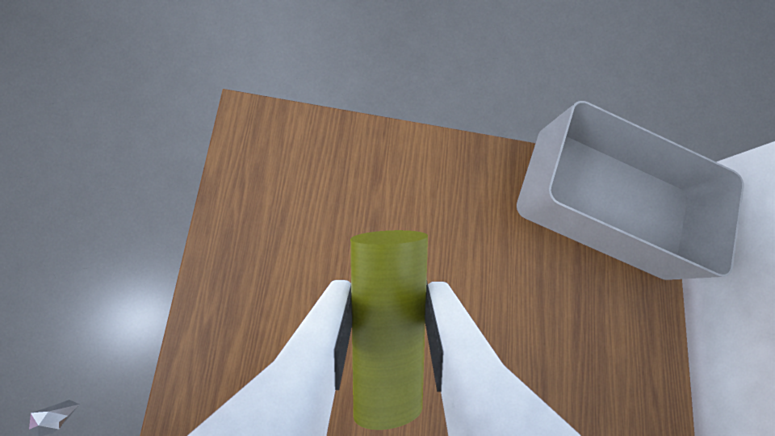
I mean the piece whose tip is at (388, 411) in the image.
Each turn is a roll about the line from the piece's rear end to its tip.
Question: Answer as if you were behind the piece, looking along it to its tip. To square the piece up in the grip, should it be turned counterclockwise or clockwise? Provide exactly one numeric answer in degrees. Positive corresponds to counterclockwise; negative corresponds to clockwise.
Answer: -19.0
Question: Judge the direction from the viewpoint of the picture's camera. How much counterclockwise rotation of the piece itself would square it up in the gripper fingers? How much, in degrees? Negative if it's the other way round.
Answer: -19.0
